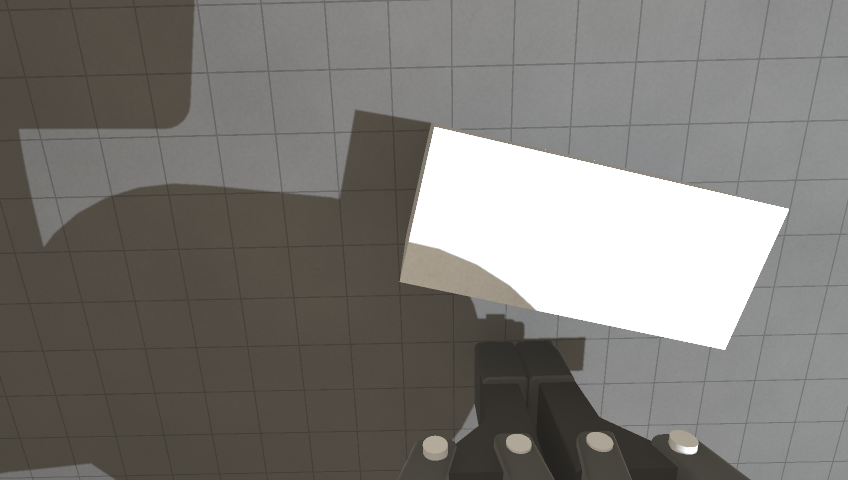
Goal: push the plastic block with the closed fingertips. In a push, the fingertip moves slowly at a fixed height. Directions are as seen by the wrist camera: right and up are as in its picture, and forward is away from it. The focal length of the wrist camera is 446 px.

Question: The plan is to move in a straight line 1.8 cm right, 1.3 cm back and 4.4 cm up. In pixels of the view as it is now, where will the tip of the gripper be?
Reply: [596, 210]

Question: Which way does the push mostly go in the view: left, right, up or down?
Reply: up

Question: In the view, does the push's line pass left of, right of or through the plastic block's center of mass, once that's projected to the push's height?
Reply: Right of it

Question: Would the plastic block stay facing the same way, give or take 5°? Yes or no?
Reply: No
